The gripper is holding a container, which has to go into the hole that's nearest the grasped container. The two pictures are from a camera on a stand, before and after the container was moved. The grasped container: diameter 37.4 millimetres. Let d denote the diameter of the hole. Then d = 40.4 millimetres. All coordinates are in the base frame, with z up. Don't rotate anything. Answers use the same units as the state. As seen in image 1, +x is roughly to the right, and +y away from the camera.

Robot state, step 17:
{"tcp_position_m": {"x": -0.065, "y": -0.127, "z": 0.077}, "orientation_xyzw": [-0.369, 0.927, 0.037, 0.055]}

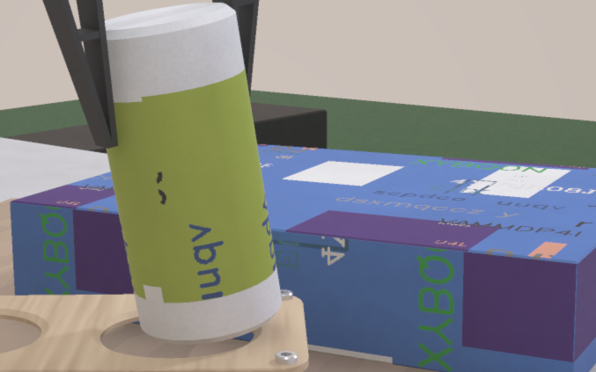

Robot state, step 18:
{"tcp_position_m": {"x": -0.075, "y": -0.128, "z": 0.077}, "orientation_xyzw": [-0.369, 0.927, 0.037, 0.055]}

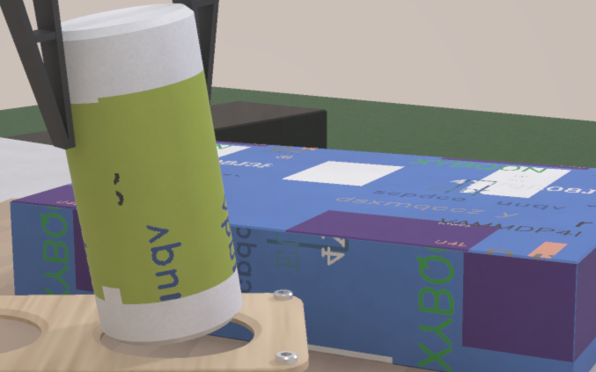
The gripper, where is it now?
{"x": -0.075, "y": -0.128, "z": 0.077}
